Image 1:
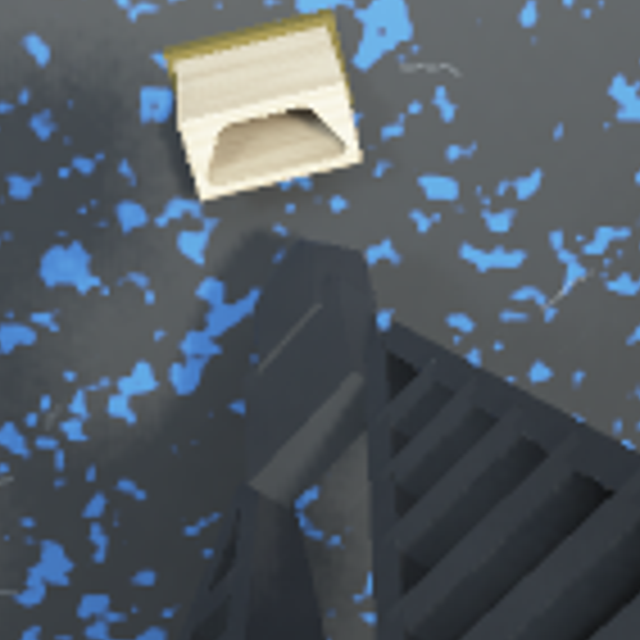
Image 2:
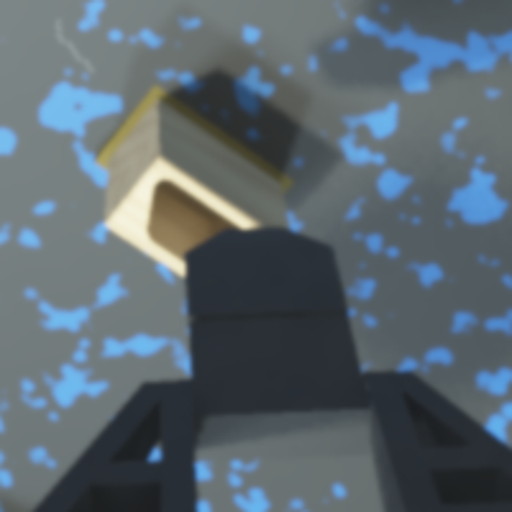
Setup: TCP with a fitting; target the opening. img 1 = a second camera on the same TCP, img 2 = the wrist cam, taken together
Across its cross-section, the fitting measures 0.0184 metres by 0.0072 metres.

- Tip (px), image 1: (295, 257)
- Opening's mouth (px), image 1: (271, 144)
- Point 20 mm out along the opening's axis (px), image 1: (284, 211)
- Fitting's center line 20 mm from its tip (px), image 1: (306, 335)
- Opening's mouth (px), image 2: (201, 237)
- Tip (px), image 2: (253, 237)
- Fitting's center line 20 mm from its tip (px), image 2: (265, 321)
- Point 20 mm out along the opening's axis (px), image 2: (208, 307)
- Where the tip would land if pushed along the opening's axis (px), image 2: (245, 187)
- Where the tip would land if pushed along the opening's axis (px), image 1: (285, 202)

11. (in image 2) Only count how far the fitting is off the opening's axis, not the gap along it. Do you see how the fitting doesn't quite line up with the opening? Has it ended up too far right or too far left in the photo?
It's ended up too far right.

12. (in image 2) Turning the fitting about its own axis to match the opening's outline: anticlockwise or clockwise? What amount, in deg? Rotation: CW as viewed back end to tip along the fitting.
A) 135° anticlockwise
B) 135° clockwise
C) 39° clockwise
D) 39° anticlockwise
C

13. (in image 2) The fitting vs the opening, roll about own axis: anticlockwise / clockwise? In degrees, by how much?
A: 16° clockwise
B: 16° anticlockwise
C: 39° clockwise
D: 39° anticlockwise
D

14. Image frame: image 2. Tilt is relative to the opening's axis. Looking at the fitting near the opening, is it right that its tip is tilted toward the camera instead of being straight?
Yes

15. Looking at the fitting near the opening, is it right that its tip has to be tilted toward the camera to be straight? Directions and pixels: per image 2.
No

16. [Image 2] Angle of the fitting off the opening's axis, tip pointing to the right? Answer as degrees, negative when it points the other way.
1

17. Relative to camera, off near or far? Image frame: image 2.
Near

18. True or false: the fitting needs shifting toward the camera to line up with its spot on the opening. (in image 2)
False

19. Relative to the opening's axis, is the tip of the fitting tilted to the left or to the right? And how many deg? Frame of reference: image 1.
1° right
